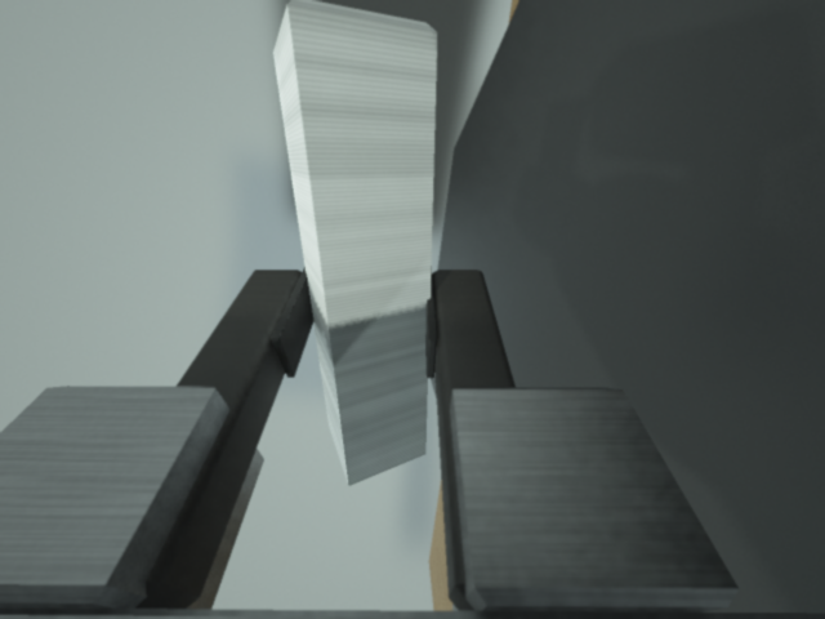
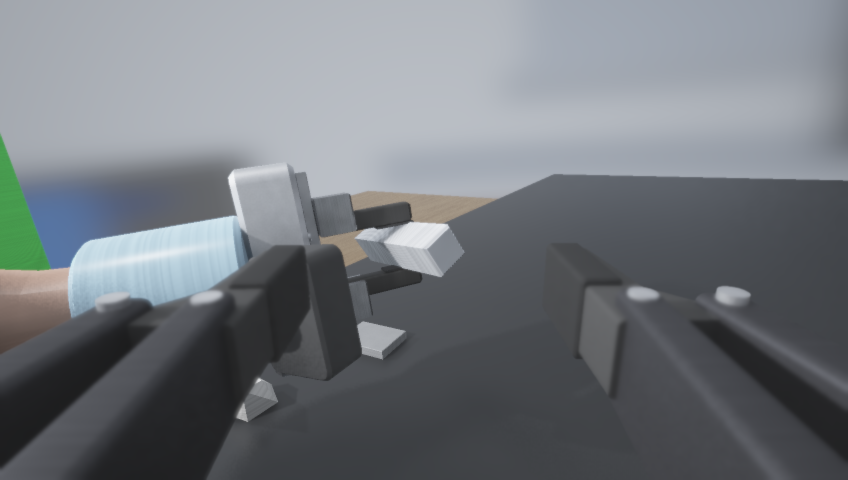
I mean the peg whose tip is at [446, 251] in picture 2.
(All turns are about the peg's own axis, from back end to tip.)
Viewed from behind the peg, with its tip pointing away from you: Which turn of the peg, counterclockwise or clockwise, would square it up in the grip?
Counterclockwise

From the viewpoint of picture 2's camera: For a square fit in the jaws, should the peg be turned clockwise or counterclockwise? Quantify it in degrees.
26° clockwise
